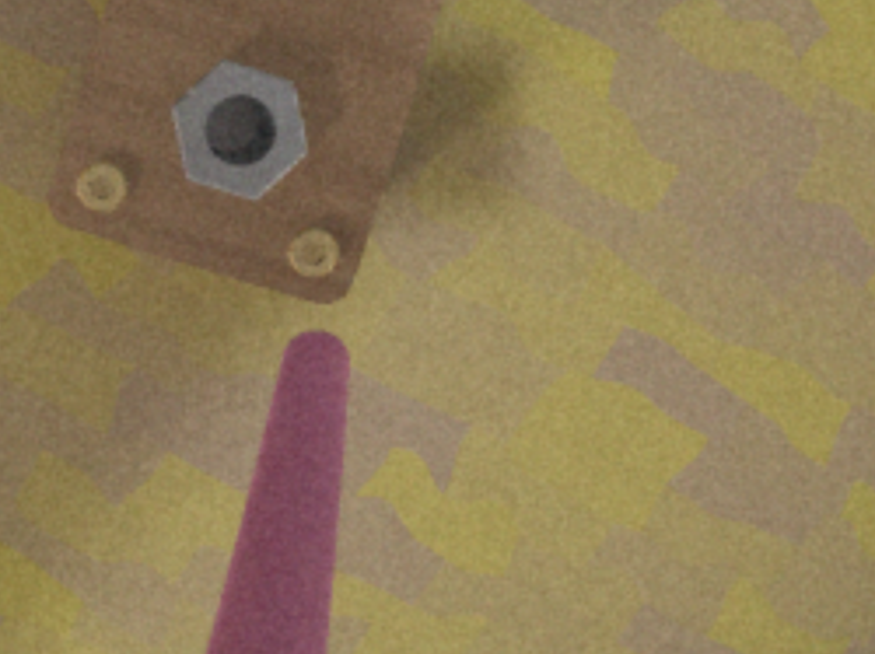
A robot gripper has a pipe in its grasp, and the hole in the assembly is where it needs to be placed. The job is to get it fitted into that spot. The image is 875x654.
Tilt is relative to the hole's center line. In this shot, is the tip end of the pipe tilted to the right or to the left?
It's tilted to the right.
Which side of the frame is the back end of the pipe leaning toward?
Left
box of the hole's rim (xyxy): [205, 95, 276, 166]
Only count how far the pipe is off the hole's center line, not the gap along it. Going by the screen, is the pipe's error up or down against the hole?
The error is down on the screen.
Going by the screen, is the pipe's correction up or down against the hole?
The correction is up on the screen.
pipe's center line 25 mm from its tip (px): (302, 450)
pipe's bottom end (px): (315, 362)
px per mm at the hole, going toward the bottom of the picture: 9.5
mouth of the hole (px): (240, 130)
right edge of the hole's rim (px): (276, 130)
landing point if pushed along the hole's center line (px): (312, 356)
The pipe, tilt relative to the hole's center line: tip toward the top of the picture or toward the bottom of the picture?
up
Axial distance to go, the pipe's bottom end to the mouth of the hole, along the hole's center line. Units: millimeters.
Can't tell exactly when looking along the axis: probably 0 to 9 mm. A side view would help.
